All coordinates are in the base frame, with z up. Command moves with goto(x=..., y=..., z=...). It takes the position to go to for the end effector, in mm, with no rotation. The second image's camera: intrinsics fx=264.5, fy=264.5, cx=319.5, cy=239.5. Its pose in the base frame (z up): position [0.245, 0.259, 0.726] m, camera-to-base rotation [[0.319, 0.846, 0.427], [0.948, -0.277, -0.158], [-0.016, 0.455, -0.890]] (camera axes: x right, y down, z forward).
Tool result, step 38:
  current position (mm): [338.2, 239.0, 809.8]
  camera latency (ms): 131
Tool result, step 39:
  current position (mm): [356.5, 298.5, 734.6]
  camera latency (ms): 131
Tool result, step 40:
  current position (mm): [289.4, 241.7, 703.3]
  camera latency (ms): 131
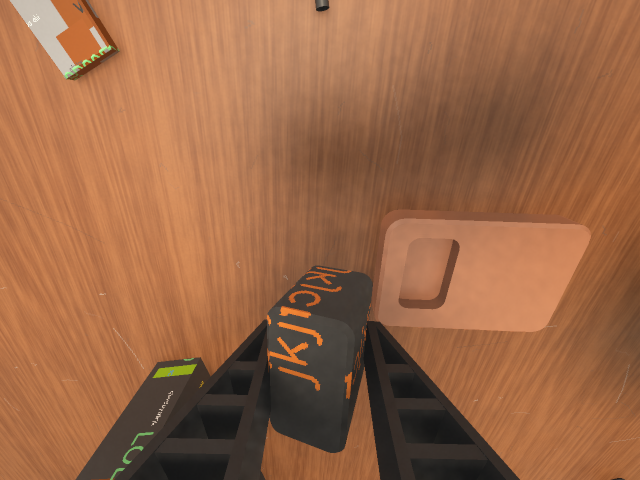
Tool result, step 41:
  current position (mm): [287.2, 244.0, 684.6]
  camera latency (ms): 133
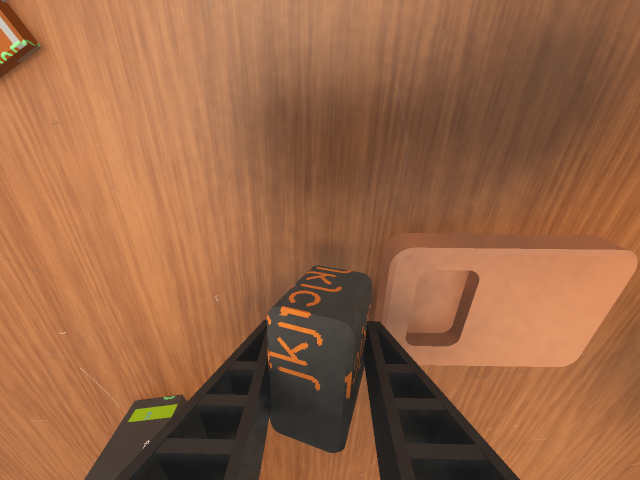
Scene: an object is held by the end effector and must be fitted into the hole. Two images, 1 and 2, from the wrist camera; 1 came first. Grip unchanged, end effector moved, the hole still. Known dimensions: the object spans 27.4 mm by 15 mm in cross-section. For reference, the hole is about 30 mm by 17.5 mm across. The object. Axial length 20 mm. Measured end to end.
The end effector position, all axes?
[287.2, 244.0, 684.6]
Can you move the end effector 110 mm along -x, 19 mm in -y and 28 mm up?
goto(x=177.2, y=225.0, z=712.6)
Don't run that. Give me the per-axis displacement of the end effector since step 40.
[-2.2, 2.3, -18.7]
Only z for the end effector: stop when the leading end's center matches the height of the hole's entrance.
goto(x=287.2, y=244.0, z=669.5)
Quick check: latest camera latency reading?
133 ms
